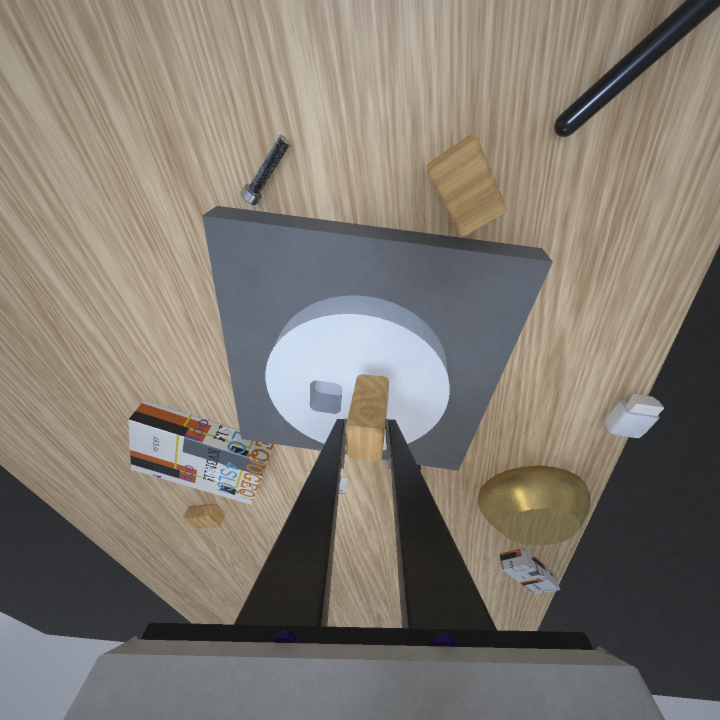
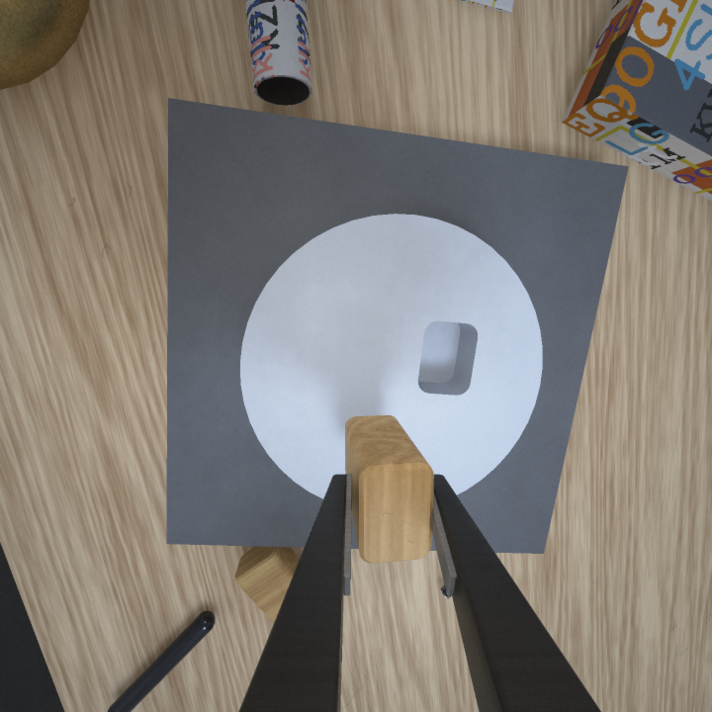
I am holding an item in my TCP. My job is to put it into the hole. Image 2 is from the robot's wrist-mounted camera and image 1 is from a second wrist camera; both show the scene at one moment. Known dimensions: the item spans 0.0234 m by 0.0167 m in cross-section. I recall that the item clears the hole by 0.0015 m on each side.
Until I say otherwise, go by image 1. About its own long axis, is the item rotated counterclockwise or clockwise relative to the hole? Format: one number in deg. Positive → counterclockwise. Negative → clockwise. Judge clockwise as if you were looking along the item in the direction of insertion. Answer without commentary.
6
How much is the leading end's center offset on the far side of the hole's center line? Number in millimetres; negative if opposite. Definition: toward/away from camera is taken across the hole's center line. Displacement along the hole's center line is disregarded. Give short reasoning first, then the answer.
Image 1: leading end at (372, 390), hole at (325, 397)
Image 2: leading end at (371, 450), hole at (447, 359)
Let g be the gap along the axis, d the offset away from image 1's camera, and s the offset to the right in image 1
s ≈ 25.1 mm
In image 1 it looks -9.4 mm out along the axis: 0.71 g + 0.7 d - 0.06 s = -9.4
In image 2 it looks 36.7 mm across the axis (down is positive): -0.94 d + 0.35 s = 36.7
Solving: g = 18.2 mm, d = -29.7 mm
Answer: -29.7
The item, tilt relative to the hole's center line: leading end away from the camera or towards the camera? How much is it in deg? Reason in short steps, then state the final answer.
If it were straight, the item would be seen about 43° from end-on
It's seen about 45° from end-on
Its tail end leans 45 - 43 = 2° away from the camera, so its leading end points towards the camera
Answer: towards, 2°
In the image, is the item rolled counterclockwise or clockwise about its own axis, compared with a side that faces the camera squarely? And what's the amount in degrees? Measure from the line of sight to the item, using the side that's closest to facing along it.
counterclockwise, 6°
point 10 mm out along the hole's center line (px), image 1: (322, 409)
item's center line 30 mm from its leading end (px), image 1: (365, 437)
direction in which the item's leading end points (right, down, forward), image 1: [0.14, -0.64, 0.75]
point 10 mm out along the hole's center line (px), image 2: (458, 364)
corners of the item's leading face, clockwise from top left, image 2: (347, 418), (394, 416), (393, 480), (348, 483)
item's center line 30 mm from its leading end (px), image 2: (392, 503)
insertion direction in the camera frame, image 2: [-0.09, -0.19, 0.98]
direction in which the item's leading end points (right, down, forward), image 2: [-0.12, -0.15, 0.98]
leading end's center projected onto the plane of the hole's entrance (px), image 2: (365, 428)
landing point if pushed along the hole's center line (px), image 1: (375, 368)
